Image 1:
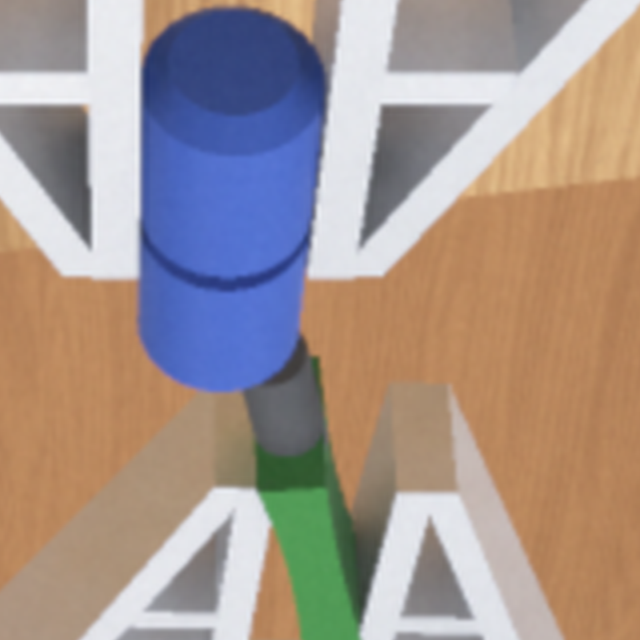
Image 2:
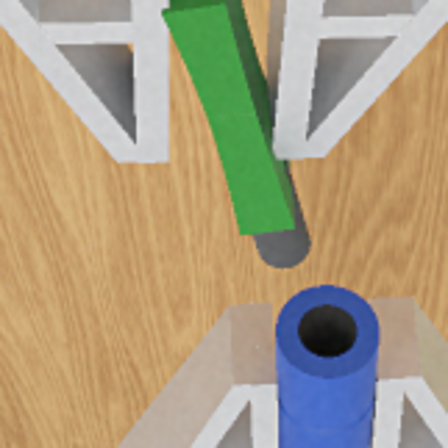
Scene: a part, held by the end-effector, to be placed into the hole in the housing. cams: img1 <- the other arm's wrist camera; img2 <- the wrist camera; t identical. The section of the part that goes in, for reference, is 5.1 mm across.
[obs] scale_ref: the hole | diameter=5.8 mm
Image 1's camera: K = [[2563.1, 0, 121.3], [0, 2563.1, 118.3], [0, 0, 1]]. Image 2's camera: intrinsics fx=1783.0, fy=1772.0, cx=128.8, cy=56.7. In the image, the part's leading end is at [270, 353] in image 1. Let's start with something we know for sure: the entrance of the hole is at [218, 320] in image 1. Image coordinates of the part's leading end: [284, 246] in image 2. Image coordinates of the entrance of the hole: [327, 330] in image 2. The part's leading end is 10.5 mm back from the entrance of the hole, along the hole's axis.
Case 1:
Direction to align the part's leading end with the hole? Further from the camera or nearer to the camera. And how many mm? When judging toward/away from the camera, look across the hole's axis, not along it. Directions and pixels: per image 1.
nearer, 4.0 mm

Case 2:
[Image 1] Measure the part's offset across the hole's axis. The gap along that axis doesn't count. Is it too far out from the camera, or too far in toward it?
Too far out from the camera, 4.0 mm.

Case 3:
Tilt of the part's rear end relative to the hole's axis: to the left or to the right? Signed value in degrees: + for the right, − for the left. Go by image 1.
9.0

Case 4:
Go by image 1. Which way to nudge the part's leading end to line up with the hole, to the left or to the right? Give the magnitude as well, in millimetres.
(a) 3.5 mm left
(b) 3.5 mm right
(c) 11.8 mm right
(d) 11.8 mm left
a

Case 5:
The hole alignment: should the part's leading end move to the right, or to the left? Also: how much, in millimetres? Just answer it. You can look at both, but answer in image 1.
left, 3.5 mm

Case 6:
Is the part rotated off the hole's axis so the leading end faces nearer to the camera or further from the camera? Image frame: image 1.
nearer

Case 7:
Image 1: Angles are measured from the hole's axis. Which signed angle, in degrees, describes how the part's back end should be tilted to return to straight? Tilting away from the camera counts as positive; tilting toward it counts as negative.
-3.4°
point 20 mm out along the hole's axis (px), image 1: [209, 469]
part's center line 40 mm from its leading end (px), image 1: [328, 582]
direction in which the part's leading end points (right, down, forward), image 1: [-0.16, -0.53, -0.83]
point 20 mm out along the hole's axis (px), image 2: [331, 227]
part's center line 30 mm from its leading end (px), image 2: [222, 55]
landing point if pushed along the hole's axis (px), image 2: [284, 299]
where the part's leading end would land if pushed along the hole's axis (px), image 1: [278, 270]
